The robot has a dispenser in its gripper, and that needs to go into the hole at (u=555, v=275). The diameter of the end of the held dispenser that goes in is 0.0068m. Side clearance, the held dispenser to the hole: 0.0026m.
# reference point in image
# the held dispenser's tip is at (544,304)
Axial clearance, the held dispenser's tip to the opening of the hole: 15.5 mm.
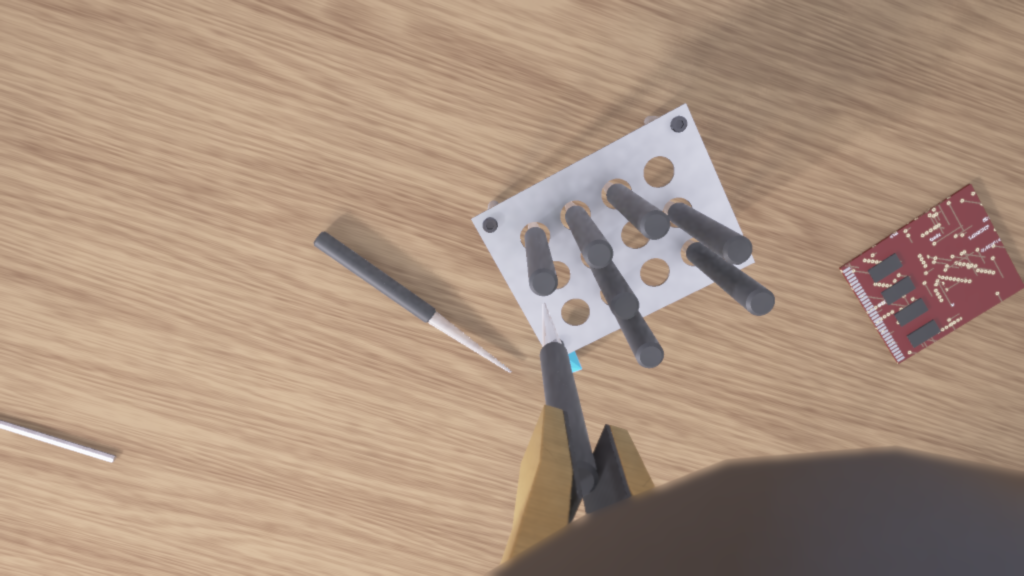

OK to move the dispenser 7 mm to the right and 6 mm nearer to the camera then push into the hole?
Yes. It's already straight, so go ahead.

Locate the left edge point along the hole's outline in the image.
(541,278)

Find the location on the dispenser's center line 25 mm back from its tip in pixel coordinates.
(548,326)

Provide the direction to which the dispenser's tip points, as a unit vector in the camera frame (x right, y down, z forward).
[-0.01, -0.28, 0.96]

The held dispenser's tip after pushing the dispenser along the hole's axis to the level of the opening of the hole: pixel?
(542,292)
